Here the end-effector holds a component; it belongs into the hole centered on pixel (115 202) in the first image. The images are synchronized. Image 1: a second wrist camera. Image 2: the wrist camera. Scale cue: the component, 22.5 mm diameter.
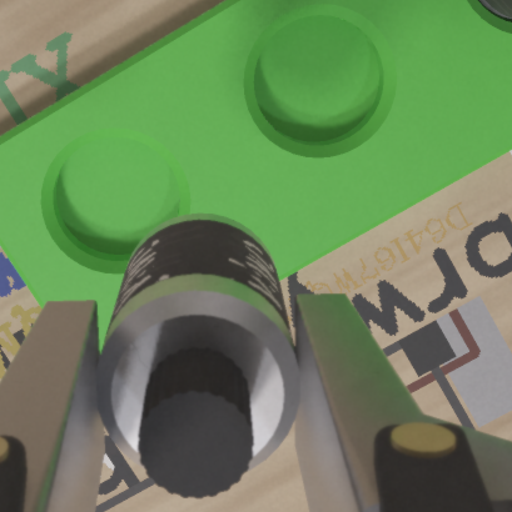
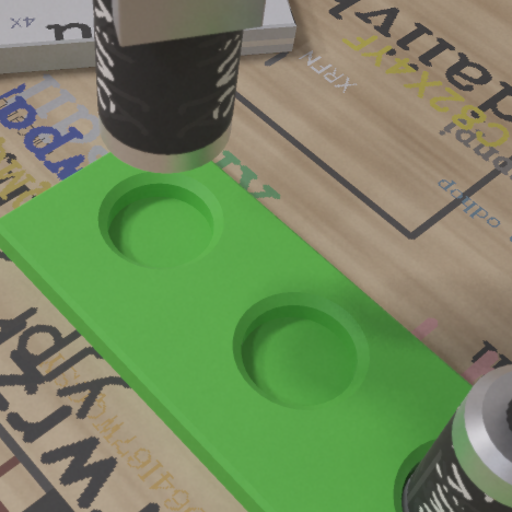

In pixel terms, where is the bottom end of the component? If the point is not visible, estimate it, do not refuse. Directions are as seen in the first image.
[201, 284]
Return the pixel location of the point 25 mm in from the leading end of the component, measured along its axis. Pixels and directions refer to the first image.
[199, 343]
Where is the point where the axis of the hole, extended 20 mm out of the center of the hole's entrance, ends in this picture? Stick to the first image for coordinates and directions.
[107, 226]
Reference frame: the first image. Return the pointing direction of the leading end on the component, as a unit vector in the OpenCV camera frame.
[0.01, -0.23, 0.97]
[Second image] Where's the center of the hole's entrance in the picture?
[161, 218]
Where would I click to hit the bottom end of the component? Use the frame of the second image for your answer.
[164, 133]
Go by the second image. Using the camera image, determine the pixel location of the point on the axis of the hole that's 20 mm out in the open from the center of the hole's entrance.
[164, 155]
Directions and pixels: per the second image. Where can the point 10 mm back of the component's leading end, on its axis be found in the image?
[166, 88]
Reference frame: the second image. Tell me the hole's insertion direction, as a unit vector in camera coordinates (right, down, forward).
[-0.03, 0.53, 0.85]
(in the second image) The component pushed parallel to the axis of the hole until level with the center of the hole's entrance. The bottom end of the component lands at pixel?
[158, 276]
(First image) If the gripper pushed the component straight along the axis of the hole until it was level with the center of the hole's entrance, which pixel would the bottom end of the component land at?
[198, 219]
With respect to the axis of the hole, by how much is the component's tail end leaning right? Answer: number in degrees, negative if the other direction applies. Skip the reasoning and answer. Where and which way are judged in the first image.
-1.4
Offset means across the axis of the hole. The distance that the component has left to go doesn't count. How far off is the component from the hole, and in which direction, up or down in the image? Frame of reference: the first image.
3 mm down
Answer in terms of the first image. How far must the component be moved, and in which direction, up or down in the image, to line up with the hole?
3 mm up
